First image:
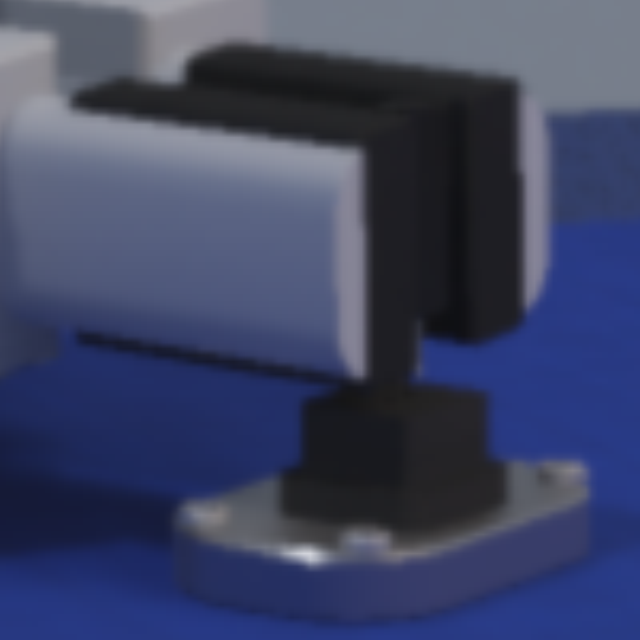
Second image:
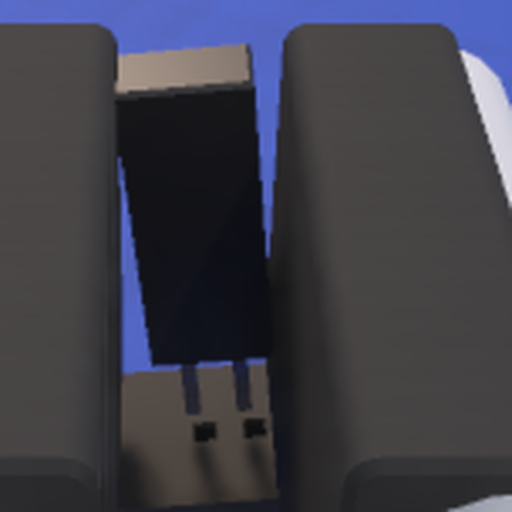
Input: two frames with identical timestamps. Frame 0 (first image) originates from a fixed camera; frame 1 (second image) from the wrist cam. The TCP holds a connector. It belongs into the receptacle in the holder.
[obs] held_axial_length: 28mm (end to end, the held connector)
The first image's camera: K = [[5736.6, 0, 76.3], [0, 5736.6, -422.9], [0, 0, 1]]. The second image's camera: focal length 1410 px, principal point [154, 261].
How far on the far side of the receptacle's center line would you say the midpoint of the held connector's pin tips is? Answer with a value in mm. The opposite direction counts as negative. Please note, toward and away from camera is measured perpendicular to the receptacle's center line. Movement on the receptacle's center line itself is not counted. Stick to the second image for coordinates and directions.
0.5
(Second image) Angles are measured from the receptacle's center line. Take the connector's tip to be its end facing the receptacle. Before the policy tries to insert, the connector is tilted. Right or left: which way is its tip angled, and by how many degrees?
Right, 1.6 degrees
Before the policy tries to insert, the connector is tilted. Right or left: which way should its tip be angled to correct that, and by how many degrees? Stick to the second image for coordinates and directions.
Left, 1.6 degrees
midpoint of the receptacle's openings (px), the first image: [396, 396]
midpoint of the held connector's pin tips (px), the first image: [404, 378]
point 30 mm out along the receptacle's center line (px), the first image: [402, 100]
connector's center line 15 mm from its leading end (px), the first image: [408, 229]
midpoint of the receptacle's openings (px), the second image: [230, 429]
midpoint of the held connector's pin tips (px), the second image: [219, 407]
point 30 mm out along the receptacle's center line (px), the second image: [207, 62]
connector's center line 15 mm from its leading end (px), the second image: [201, 241]
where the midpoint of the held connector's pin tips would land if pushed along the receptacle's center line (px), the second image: [220, 425]
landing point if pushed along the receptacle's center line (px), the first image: [403, 396]
